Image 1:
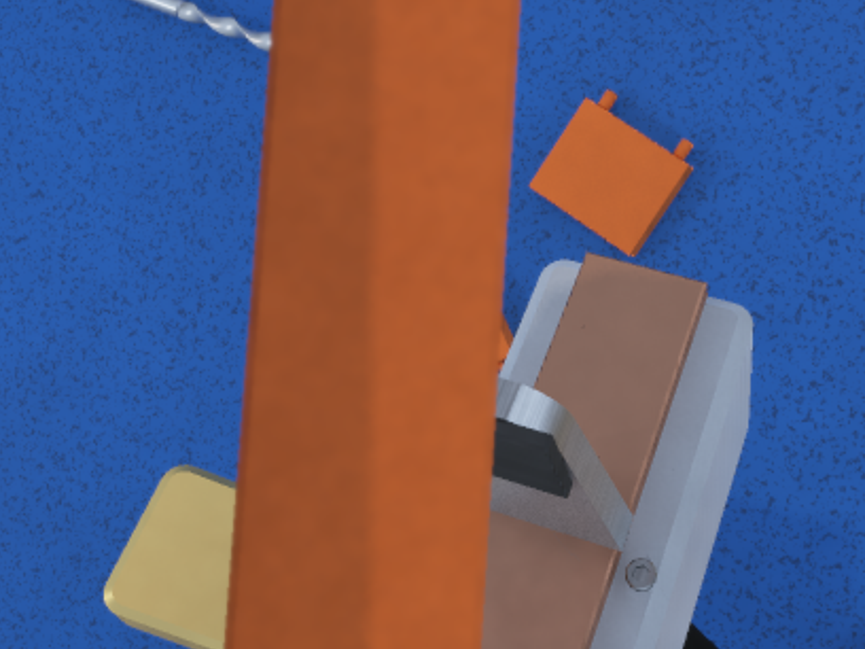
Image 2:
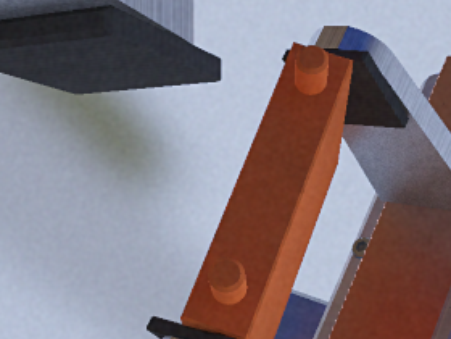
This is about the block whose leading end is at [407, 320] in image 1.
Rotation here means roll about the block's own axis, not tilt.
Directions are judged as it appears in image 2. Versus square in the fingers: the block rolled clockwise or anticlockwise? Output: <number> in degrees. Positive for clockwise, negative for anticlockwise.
-4

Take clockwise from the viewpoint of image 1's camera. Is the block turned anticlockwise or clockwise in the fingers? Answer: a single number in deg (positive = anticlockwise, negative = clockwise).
-4

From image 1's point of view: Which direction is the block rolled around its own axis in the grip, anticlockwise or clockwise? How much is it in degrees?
Clockwise, 4°

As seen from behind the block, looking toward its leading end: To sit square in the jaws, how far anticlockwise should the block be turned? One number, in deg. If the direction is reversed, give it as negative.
4
